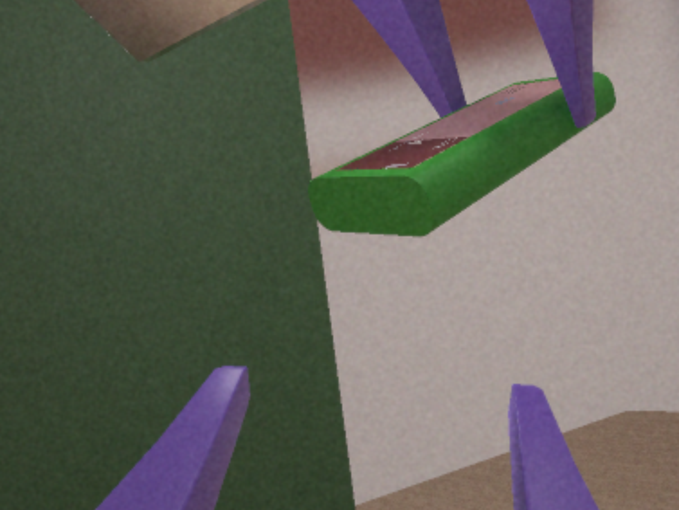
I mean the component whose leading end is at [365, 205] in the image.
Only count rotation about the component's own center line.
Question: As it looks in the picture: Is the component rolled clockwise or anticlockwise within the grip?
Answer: Clockwise
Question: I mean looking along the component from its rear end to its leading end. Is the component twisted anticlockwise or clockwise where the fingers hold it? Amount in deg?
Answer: 5° anticlockwise
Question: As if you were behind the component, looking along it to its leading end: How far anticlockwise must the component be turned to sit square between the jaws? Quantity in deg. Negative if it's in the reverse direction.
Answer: -5
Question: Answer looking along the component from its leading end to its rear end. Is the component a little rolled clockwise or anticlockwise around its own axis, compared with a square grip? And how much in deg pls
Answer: 5° clockwise
